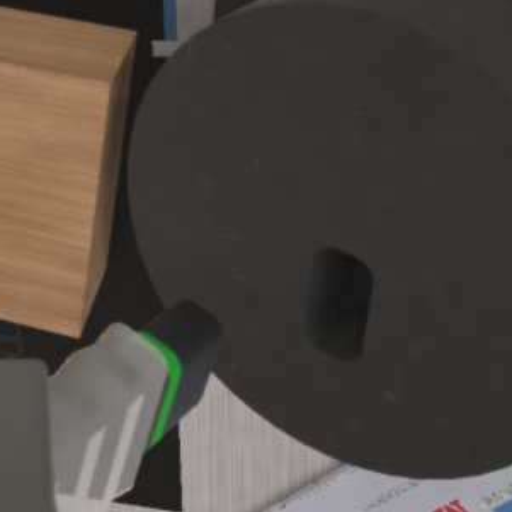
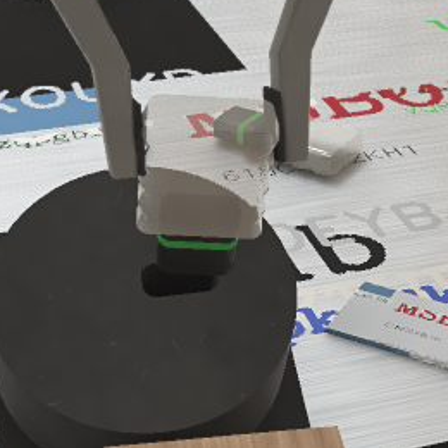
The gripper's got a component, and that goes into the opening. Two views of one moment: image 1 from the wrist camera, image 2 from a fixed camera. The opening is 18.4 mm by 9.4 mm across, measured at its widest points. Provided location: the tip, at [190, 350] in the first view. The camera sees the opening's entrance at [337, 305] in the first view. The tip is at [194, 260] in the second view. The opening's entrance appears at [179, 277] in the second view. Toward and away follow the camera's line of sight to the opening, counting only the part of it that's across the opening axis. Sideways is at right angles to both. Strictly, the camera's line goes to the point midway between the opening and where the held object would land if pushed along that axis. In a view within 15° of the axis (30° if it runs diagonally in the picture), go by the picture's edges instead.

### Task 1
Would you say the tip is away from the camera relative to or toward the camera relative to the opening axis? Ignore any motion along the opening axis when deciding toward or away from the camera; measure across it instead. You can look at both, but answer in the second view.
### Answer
Toward

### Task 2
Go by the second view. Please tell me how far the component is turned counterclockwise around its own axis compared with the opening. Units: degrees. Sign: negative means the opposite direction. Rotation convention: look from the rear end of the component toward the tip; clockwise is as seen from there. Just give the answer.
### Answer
-10.7

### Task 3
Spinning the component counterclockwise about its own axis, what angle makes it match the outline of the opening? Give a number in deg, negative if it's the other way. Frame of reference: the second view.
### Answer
10.7

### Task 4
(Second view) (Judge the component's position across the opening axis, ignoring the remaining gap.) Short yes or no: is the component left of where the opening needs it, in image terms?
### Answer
No

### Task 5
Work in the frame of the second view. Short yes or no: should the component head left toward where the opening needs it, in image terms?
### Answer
Yes

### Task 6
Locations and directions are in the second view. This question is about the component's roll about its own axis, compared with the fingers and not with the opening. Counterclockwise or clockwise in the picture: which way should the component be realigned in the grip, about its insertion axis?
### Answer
counterclockwise

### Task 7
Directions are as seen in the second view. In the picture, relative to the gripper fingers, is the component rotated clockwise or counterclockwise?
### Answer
It's rotated clockwise.

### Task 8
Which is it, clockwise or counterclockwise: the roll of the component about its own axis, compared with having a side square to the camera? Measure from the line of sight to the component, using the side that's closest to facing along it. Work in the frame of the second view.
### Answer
Counterclockwise
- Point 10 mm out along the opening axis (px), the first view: [303, 337]
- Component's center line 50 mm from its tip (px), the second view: [211, 114]
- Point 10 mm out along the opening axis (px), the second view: [182, 254]
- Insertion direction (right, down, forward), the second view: [-0.09, 0.65, 0.75]
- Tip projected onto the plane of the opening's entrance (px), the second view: [188, 314]
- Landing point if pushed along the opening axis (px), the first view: [274, 279]

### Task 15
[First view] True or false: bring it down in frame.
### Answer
True

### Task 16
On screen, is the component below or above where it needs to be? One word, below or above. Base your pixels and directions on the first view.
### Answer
above
